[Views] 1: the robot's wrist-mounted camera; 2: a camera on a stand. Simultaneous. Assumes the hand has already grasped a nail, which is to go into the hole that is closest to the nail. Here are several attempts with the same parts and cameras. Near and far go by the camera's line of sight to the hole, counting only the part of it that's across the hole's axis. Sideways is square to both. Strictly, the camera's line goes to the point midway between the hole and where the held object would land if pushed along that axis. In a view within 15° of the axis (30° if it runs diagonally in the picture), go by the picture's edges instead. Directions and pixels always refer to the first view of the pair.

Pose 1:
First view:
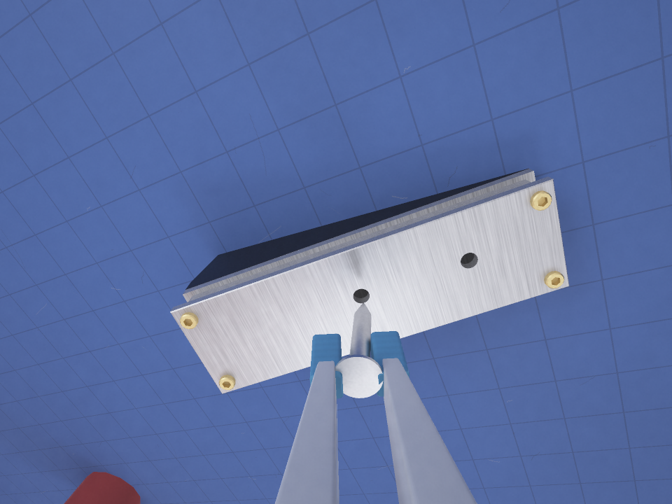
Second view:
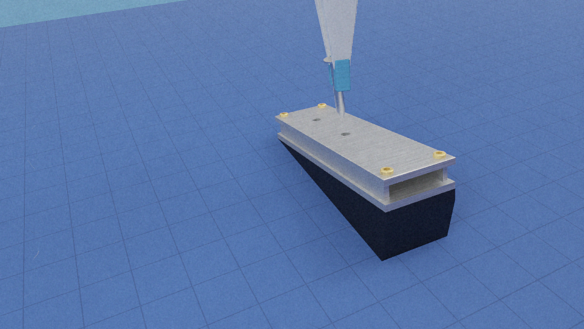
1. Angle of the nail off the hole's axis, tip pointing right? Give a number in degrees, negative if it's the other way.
6
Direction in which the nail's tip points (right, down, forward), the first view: [0.10, -0.34, 0.93]
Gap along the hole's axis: 7.9 mm

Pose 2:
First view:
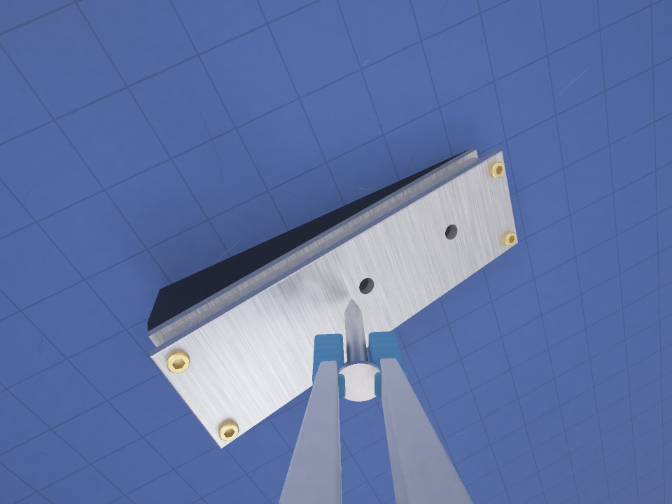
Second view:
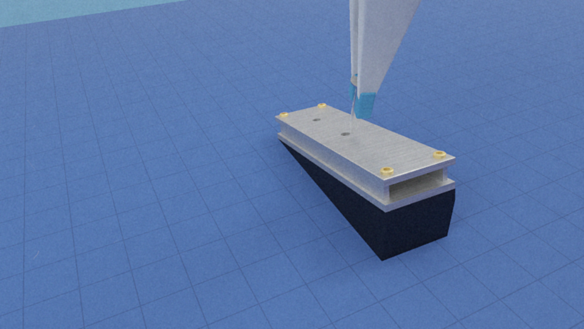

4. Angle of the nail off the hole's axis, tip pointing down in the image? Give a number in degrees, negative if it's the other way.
-23
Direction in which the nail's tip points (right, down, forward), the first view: [-0.01, -0.42, 0.91]
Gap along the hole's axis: 1.5 mm

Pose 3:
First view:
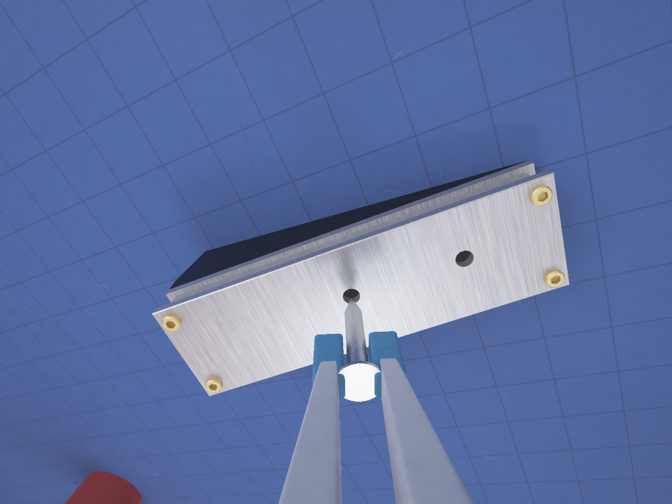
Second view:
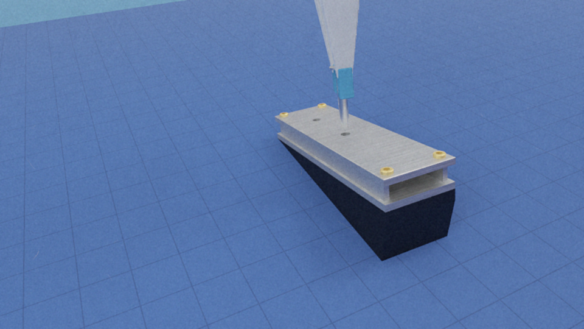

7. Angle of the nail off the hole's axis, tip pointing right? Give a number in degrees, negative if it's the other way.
0
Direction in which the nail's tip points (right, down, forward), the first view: [-0.01, -0.42, 0.91]
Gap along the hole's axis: 2.1 mm

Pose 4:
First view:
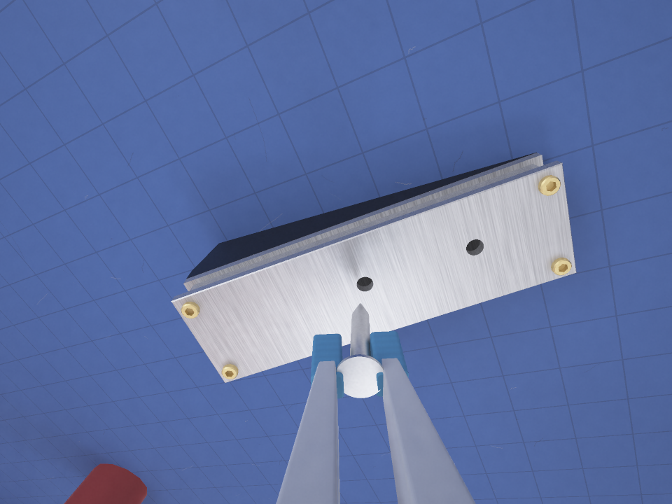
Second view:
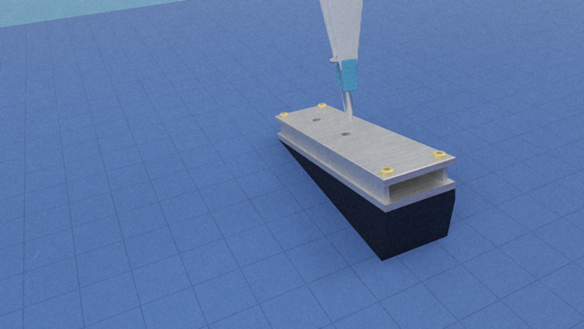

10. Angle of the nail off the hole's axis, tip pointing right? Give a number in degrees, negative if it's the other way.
3
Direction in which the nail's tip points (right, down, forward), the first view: [0.06, -0.34, 0.94]
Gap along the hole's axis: 7.7 mm

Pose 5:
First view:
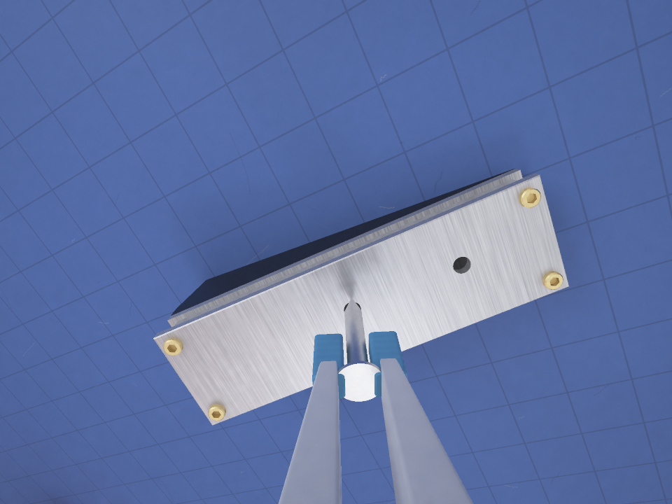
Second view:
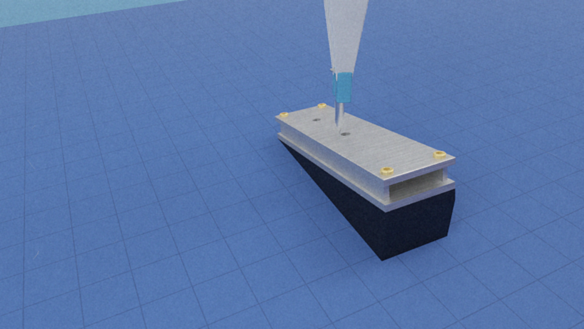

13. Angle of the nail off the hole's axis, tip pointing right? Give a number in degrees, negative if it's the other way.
2
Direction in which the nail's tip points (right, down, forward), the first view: [-0.01, -0.42, 0.91]
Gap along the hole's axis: 0.5 mm

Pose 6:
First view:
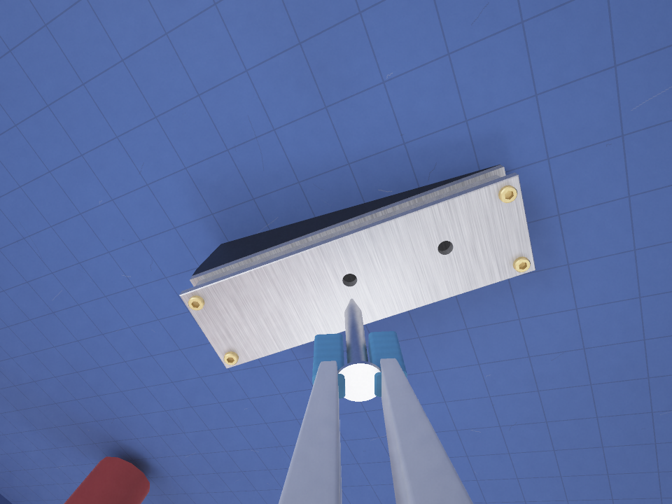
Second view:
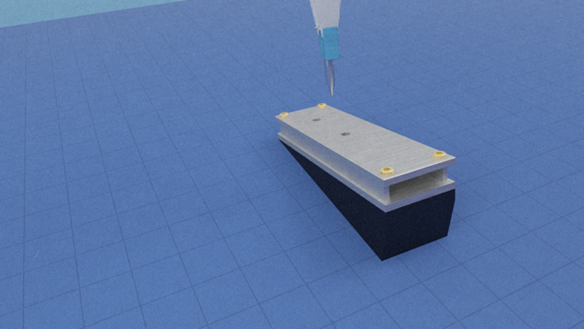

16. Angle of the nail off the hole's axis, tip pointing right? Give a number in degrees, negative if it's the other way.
0
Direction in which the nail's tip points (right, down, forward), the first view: [-0.01, -0.42, 0.91]
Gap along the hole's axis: 25.2 mm
